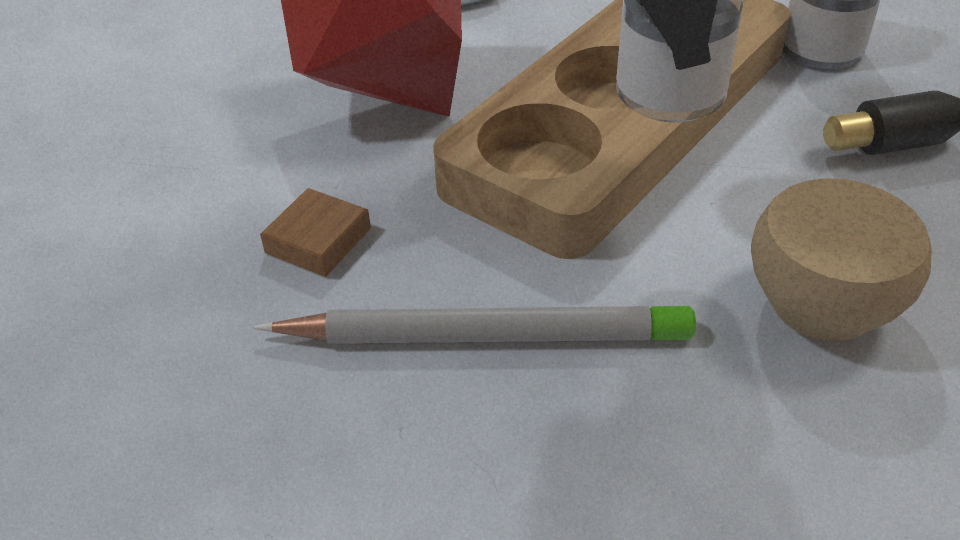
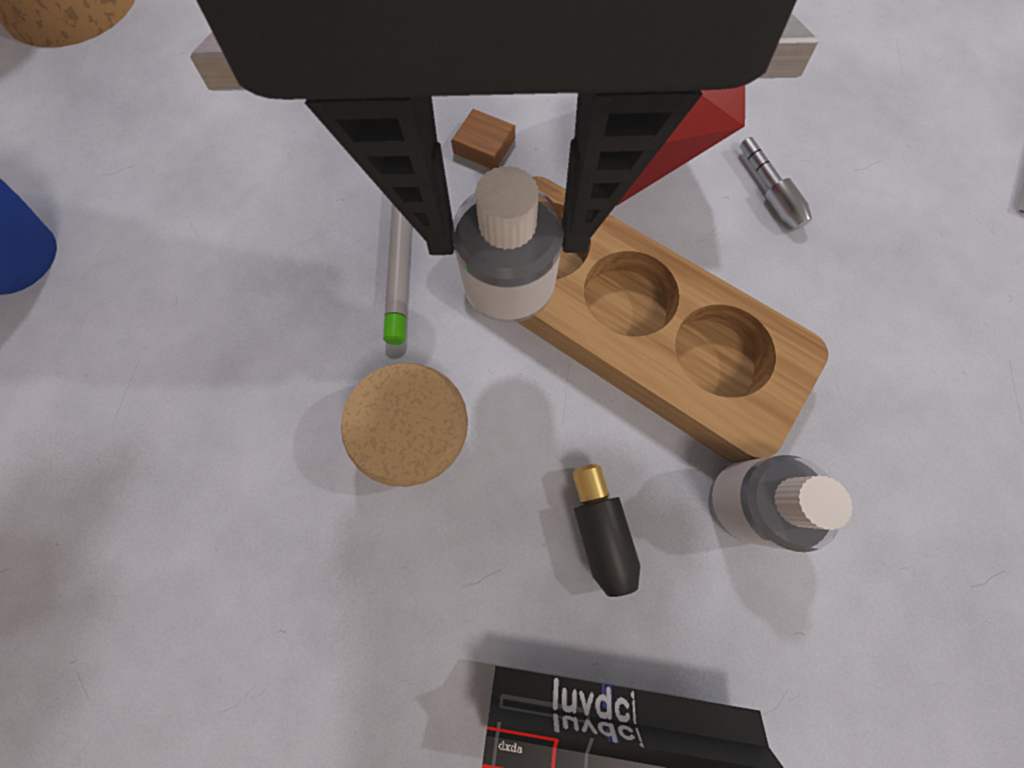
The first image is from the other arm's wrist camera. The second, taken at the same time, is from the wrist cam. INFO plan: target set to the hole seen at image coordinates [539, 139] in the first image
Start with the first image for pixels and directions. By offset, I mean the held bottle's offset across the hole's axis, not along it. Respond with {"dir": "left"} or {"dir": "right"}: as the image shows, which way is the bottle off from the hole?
{"dir": "right"}

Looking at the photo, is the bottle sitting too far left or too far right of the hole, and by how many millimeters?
Too far right, 37.4 mm

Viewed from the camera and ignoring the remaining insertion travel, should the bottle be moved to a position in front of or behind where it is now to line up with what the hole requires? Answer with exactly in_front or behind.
behind

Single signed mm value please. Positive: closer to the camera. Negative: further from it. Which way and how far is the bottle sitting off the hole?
11.1
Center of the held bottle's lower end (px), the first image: (670, 94)
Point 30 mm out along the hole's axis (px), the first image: (540, 56)
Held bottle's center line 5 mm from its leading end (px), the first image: (672, 79)
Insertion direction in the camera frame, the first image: [0.03, 0.71, 0.70]
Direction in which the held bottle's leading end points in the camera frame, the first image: [0.03, 0.71, 0.70]
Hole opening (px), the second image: (545, 239)
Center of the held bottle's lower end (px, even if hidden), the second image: (509, 284)
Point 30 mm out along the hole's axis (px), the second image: (550, 188)
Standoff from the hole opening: 26.7 mm
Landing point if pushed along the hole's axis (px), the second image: (510, 317)
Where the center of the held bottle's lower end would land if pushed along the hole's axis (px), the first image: (660, 169)
